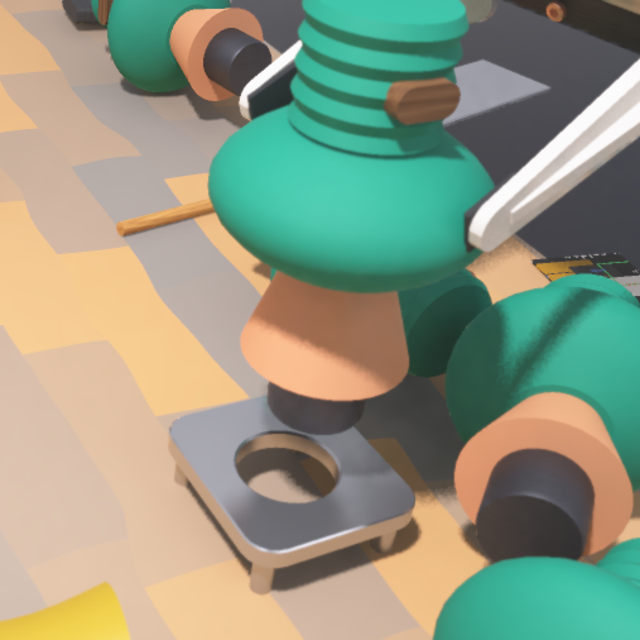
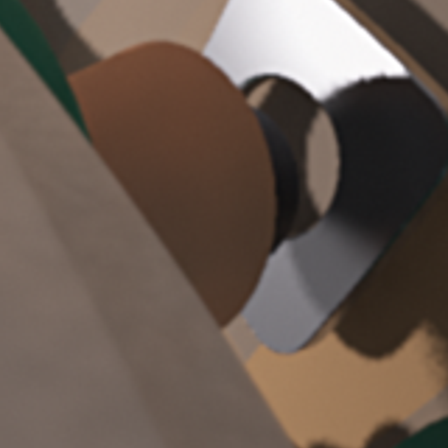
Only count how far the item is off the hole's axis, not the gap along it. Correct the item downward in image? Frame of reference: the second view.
No

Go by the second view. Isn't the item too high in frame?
No

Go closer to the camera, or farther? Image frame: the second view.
Farther.

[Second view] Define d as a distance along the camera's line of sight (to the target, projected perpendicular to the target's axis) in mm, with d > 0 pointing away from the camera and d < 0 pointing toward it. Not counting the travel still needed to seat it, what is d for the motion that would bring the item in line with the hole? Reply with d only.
5.0

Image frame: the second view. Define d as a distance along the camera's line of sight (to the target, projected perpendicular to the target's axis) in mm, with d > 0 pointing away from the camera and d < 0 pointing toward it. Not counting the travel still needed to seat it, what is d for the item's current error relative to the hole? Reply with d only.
-5.0
